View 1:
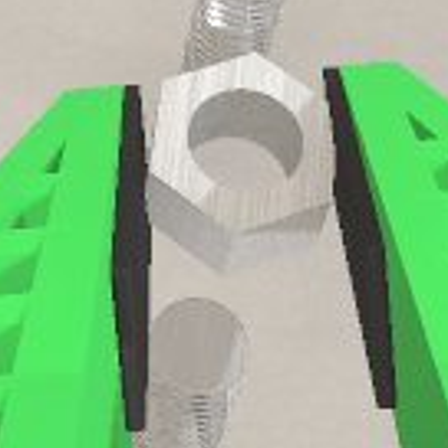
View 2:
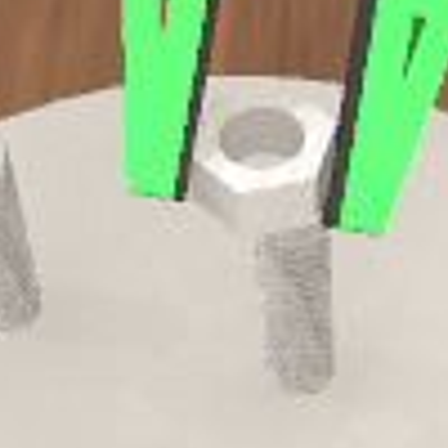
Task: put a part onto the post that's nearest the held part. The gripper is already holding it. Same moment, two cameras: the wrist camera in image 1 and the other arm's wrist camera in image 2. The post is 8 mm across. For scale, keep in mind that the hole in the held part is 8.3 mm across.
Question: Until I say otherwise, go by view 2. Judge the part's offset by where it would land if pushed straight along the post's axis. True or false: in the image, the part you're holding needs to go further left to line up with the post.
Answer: False
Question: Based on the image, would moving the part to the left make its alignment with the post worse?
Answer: Yes
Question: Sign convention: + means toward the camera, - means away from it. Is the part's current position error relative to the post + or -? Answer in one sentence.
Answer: The error is +.
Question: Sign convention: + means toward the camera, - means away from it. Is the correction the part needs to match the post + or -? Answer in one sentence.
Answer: The correction is -.
